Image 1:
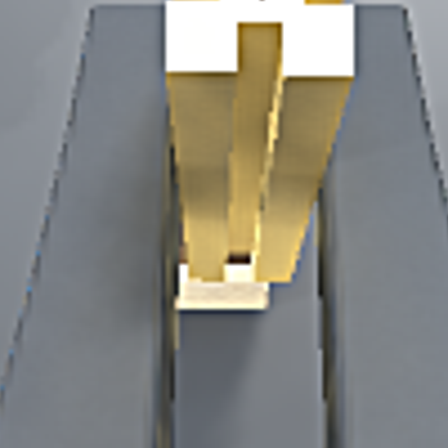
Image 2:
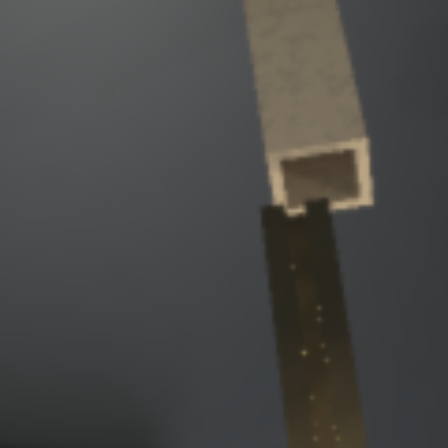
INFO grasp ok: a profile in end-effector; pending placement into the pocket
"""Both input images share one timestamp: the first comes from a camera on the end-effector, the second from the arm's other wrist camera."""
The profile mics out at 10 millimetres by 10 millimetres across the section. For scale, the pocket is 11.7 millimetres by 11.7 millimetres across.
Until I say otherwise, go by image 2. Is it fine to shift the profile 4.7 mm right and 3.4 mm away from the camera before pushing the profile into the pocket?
No. Swing the profile's rear end 2 degrees towards the camera, pivoting on its leading end. Then make that move, and push it straight in.
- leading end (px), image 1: (240, 230)
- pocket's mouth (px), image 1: (196, 206)
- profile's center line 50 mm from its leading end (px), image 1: (247, 141)
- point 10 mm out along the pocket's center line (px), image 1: (194, 196)
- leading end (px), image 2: (297, 222)
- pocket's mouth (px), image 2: (321, 179)
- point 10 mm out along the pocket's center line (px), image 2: (329, 228)
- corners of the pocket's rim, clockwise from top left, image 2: (279, 160), (355, 148), (360, 198), (287, 209)
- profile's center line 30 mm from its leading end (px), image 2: (321, 398)
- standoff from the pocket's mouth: 10.8 mm
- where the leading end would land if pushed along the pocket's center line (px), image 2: (288, 170)
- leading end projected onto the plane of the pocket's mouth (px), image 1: (240, 239)
